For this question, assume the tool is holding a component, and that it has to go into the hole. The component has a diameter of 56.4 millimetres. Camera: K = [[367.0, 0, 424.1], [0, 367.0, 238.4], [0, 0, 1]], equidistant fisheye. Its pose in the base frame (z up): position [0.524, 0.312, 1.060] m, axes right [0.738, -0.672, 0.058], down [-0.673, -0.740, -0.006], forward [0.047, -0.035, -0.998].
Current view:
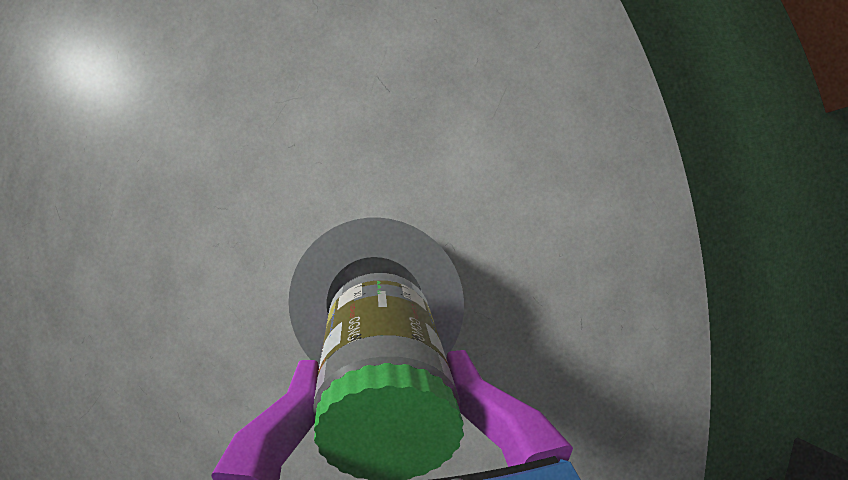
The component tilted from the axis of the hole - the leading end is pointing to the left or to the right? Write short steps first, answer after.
Leading end at (379, 317)
50 mm back along its center line: (383, 373)
If it were straight, that would be at (372, 342)
The difference has a component of 10.2 px to the right
At about 2.32 px/mm, that's 10.2 / 2.32 = 4.4 mm
Its back end leans asin(4.4 / 50) = 5° that way, so its leading end points to the left
Final answer: Left
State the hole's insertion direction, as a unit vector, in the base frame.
[0.00, 0.00, -1.00]
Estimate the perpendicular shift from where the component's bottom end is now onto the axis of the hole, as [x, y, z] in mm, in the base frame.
[0.4, 5.5, 0.0]
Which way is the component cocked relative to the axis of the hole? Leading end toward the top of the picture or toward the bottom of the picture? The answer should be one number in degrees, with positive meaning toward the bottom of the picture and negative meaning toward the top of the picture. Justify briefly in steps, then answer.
Leading end at (379, 317)
50 mm back along its center line: (383, 373)
If it were straight, that would be at (372, 342)
The difference has a component of 33.5 px toward the bottom of the picture
At about 2.17 px/mm, that's 33.5 / 2.17 = 15.4 mm
Its back end leans asin(15.4 / 50) = 18° that way, so its leading end points toward the top of the picture
Final answer: -18
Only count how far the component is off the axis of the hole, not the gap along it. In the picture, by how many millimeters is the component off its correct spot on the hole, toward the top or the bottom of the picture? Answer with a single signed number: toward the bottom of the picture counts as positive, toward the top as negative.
+4.4 mm
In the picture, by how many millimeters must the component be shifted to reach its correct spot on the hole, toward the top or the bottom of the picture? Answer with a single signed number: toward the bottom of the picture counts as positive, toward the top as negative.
-4.4 mm
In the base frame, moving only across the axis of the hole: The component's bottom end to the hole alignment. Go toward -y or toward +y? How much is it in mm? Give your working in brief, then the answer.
Move to the right ≈ -3.4 mm, along [0.74, -0.67, 0.00]
Move toward the bottom of the picture ≈ -4.4 mm, along [-0.67, -0.74, 0.00]
y: -3.4 × -0.67 + -4.4 × -0.74 = 5.5 mm
Final answer: +y, 5.5 mm
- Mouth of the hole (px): (374, 306)
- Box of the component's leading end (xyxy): [332, 275, 425, 355]
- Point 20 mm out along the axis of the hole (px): (372, 312)
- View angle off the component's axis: 30°
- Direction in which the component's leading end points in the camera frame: [-0.14, -0.30, 0.94]
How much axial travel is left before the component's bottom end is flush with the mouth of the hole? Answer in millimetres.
Unclear when looking along the axis: roughly 4 to 26 mm. A look from the side would settle it.
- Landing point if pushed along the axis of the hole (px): (380, 313)
